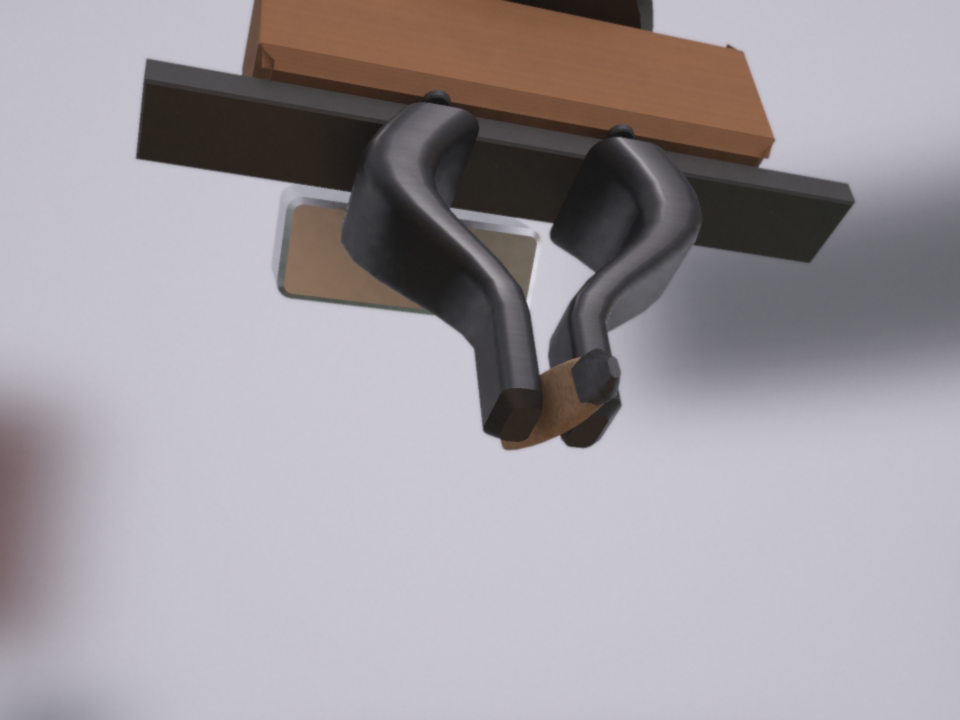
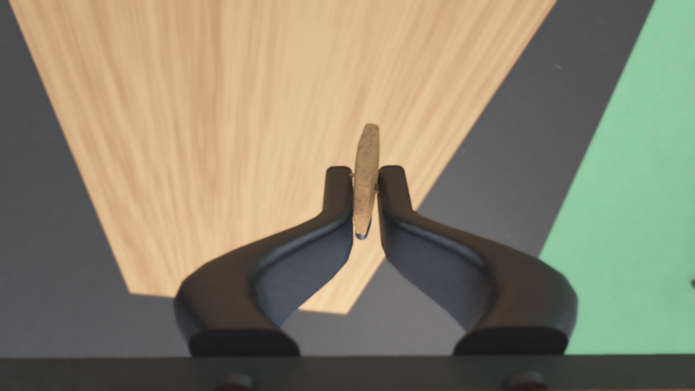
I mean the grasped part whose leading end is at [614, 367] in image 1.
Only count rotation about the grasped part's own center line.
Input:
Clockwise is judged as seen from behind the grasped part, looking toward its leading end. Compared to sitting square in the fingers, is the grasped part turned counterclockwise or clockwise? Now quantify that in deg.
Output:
Clockwise, 18 degrees
